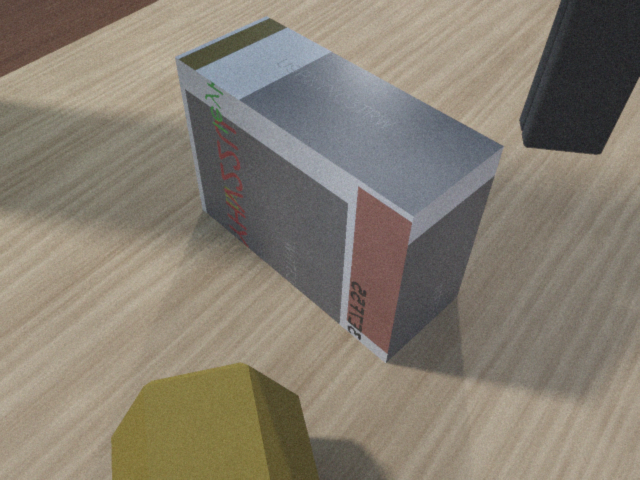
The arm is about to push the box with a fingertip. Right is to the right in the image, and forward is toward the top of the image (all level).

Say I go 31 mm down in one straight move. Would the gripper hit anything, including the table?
No
